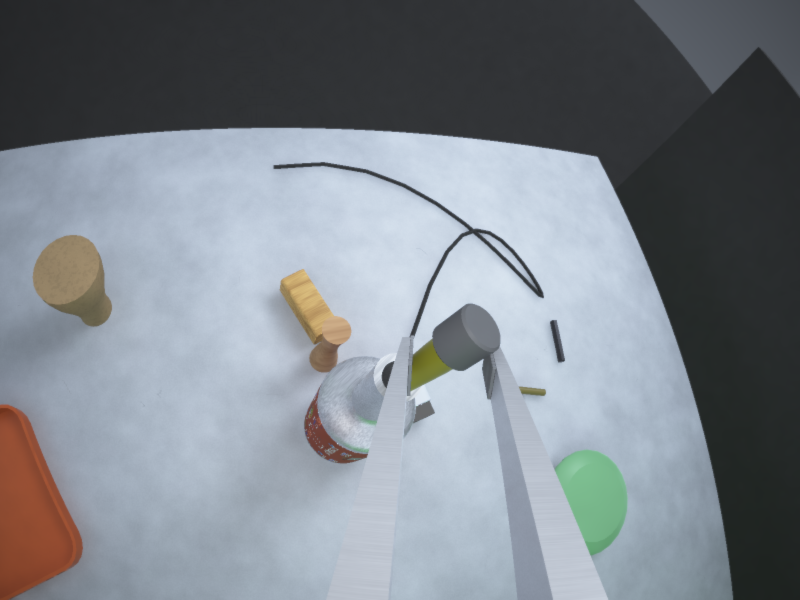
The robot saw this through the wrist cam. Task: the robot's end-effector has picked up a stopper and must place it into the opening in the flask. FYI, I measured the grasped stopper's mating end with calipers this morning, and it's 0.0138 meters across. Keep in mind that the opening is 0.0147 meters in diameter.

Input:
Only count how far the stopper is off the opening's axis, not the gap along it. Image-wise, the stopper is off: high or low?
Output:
Low

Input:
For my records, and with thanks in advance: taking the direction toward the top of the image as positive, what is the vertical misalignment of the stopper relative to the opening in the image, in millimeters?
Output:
-3 mm

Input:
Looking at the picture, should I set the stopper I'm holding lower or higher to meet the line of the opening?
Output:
higher

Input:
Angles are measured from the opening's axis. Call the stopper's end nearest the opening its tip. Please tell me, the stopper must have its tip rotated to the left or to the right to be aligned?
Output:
To the right.

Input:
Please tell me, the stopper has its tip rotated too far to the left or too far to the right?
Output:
Too far to the left.

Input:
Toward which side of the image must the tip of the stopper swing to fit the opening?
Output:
Right

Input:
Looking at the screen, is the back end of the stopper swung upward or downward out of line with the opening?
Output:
upward

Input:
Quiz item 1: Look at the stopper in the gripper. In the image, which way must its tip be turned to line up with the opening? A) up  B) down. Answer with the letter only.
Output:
A

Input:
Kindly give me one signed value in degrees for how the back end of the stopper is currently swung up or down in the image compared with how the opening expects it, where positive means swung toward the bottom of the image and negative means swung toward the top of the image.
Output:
-12°
